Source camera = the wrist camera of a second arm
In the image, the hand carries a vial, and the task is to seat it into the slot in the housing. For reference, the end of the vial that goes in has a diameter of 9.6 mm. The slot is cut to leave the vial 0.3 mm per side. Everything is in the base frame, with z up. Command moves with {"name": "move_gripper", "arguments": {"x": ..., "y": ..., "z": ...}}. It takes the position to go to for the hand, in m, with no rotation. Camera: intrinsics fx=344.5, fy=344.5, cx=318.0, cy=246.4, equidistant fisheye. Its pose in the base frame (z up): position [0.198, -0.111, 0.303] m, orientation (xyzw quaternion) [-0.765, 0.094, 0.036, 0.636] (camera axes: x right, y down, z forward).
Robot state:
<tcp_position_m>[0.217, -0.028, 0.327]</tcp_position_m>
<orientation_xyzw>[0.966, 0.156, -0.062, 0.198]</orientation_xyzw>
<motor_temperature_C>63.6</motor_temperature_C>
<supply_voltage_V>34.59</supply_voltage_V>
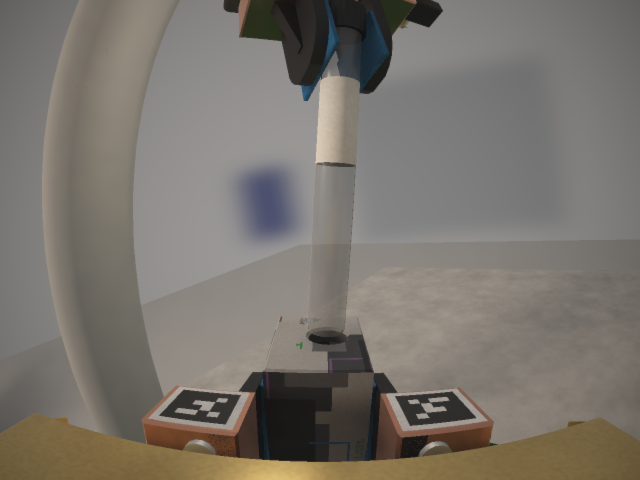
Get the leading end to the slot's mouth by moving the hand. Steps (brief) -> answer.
Now at [0.217, -0.028, 0.327]
Move by [0.000, 0.002, -0.002]
x: 0.217 + 0.000 = 0.217
y: -0.028 + 0.002 = -0.026
z: 0.327 - 0.002 = 0.325
Answer: {"name": "move_gripper", "arguments": {"x": 0.217, "y": -0.026, "z": 0.325}}
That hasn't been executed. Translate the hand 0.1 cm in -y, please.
{"name": "move_gripper", "arguments": {"x": 0.217, "y": -0.029, "z": 0.327}}
